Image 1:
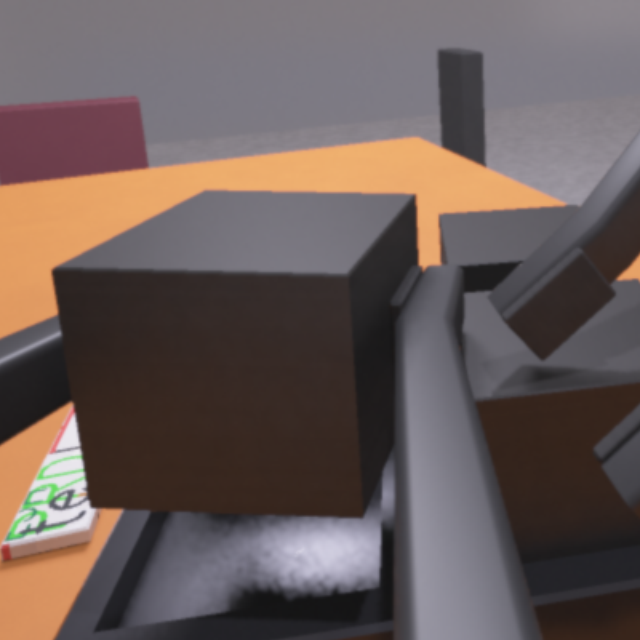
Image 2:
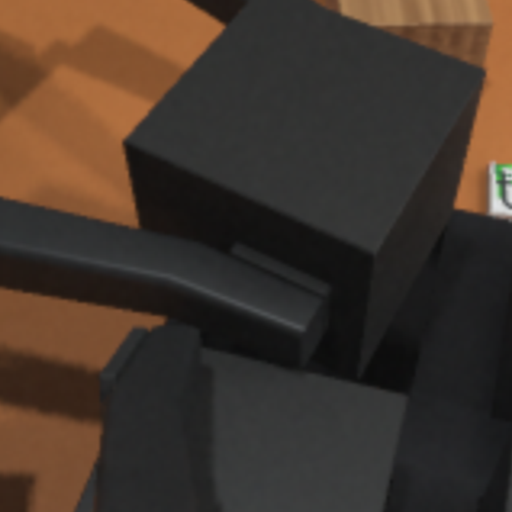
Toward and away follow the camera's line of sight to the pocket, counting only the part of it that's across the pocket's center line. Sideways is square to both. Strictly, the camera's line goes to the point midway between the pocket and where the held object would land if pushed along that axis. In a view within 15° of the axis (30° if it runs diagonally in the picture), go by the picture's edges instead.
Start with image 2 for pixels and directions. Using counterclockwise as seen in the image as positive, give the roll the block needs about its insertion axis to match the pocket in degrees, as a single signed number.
14

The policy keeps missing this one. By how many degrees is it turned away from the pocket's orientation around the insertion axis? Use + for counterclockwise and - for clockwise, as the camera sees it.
-14°

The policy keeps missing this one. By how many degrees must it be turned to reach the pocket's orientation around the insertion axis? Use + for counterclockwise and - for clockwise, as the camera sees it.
14°

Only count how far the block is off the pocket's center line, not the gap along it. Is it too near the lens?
Yes

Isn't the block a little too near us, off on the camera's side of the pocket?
Yes

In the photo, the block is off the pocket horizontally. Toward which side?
The left side

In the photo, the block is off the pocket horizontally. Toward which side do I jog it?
The right side
